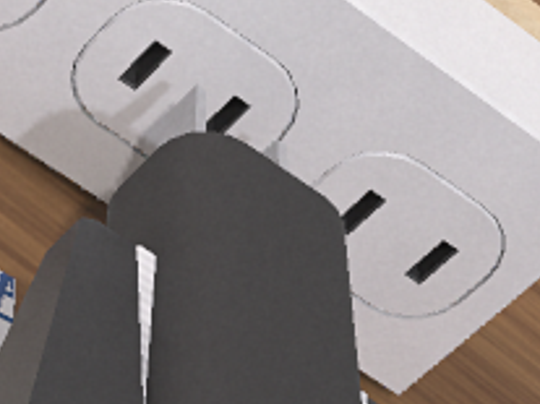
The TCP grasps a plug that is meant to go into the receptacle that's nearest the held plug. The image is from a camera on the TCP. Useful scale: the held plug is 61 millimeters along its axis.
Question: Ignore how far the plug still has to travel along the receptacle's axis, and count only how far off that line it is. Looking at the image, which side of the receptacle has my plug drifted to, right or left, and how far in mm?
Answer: Right, 5.2 mm

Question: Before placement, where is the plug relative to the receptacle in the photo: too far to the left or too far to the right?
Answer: It's too far to the right.

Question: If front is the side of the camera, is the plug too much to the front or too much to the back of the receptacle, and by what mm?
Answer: Too much to the back, 0.8 mm.
